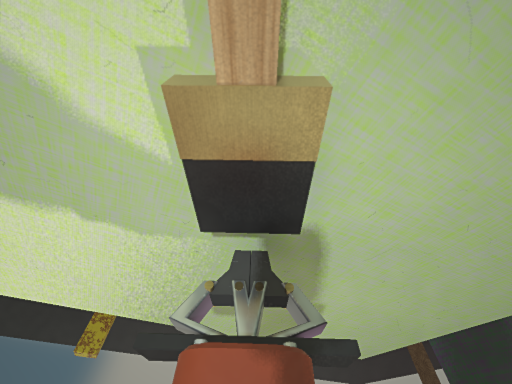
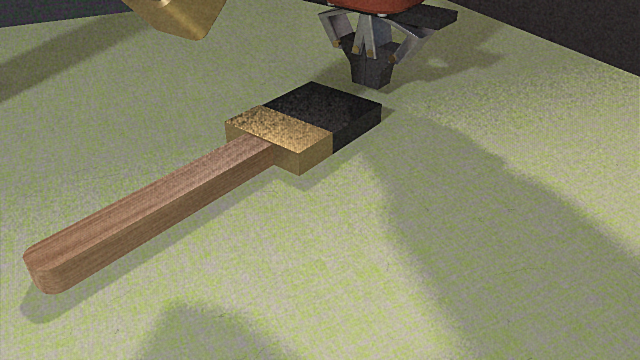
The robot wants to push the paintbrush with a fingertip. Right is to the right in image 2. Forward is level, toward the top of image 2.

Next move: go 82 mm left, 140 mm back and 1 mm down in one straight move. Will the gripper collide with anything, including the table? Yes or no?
Yes
